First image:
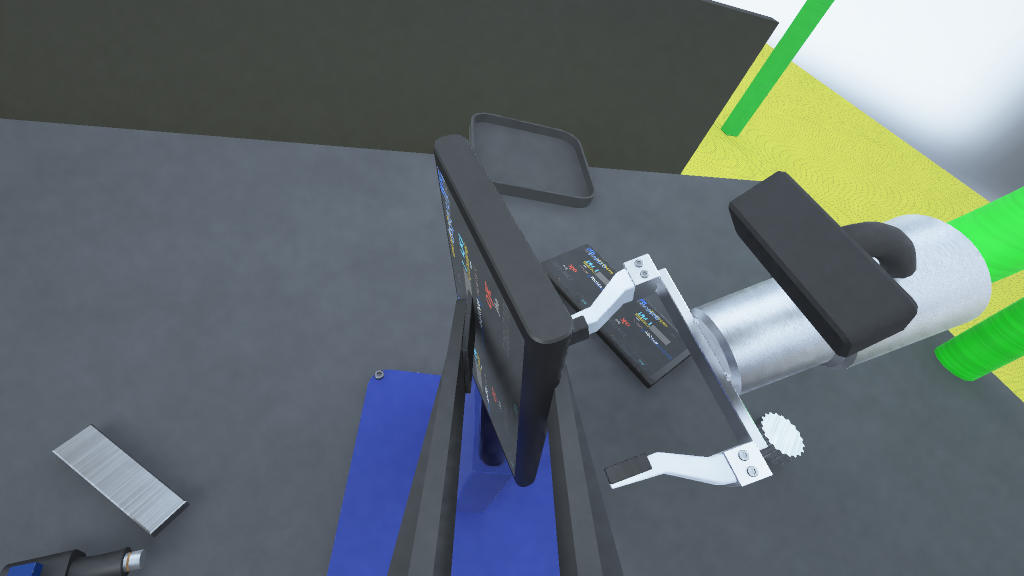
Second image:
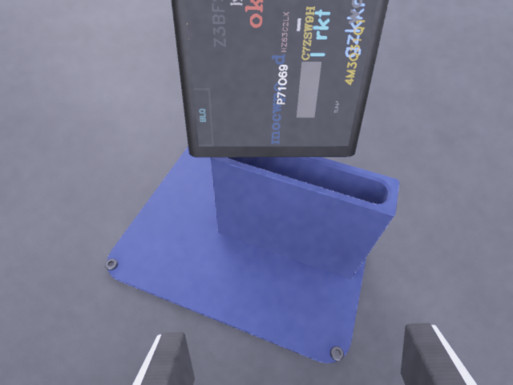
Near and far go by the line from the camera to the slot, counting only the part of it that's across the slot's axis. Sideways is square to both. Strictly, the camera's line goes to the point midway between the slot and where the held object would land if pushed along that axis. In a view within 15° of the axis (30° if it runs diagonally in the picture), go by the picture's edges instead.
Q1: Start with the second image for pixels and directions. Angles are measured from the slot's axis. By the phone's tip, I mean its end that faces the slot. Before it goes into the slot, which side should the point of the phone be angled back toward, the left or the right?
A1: It should be angled back toward the left.
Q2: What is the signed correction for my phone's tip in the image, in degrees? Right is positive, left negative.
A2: -4°
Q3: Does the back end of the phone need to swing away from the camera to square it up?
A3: No
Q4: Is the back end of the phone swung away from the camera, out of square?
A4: Yes
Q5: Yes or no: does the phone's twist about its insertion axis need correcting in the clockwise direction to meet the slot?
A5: Yes
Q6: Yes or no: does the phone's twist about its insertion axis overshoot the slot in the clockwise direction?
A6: No
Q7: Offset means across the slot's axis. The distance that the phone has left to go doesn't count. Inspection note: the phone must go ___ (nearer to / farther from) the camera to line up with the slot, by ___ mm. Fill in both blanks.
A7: Nearer to, 1.0 mm
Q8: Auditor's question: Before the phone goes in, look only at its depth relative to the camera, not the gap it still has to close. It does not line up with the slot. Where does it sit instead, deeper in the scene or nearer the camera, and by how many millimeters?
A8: Deeper in the scene, 1.0 mm
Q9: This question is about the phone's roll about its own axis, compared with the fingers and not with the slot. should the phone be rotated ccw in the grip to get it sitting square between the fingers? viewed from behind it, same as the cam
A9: no
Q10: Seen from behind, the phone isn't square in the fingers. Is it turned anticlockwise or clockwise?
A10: anticlockwise
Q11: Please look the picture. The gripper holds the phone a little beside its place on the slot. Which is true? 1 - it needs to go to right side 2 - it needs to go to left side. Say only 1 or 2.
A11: 1
